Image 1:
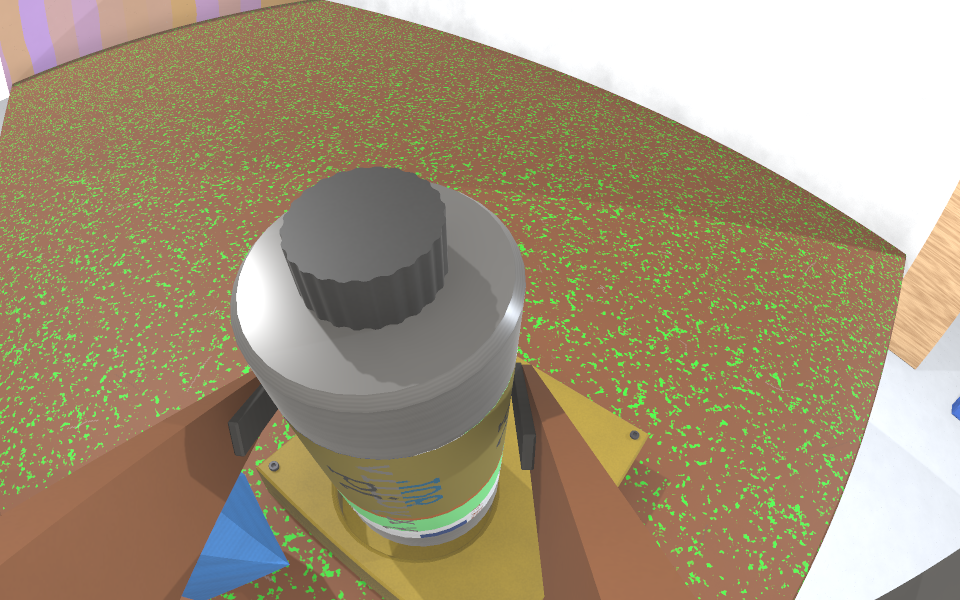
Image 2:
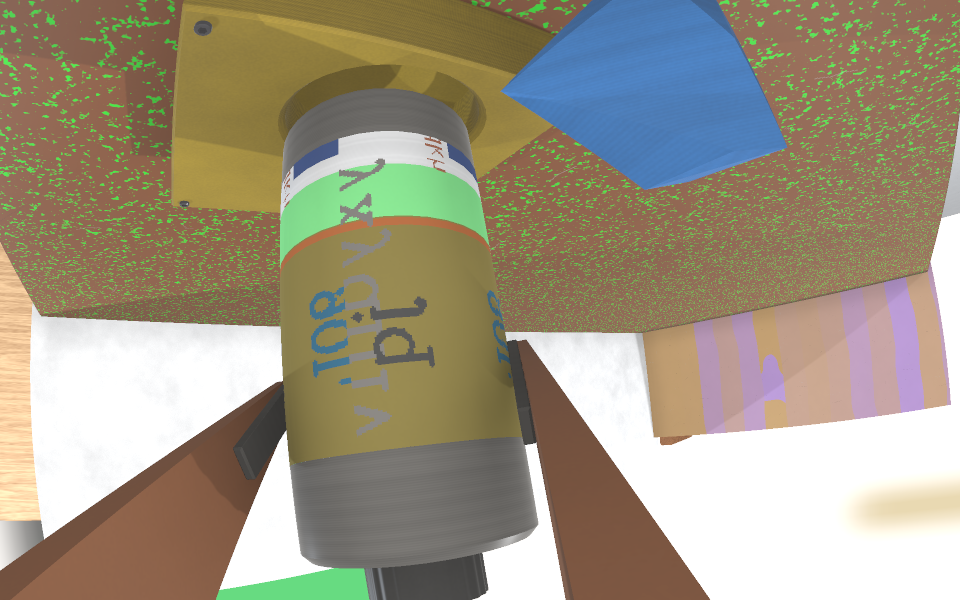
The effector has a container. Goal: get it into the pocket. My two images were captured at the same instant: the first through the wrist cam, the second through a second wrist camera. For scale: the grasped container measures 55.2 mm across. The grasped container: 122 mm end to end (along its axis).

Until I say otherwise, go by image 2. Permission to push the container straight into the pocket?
No. Swing the container's back end 2 degrees left and 10 degrees away from the camera, pivoting on its leading end. Move the container 2 mm right and 2 mm towards the camera. Then guide it straight in.
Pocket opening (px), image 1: (415, 483)
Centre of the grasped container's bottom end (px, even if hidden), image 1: (421, 473)
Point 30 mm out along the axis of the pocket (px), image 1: (414, 442)
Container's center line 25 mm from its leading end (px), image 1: (415, 447)
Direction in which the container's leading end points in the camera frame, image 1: [-0.02, 0.62, 0.79]
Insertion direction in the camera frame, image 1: [-0.10, 0.73, 0.67]
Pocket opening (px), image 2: (382, 126)
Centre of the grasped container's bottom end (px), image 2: (376, 148)
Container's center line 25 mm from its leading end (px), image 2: (381, 220)
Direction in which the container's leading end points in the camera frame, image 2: [-0.16, -0.93, 0.34]
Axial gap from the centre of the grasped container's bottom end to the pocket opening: 6 mm
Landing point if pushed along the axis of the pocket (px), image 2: (376, 130)
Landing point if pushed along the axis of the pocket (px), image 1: (421, 481)
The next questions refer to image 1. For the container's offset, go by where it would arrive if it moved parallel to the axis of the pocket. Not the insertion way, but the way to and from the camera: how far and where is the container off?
1 mm too far from the camera
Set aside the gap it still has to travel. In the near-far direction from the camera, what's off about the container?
It's too far from the camera.
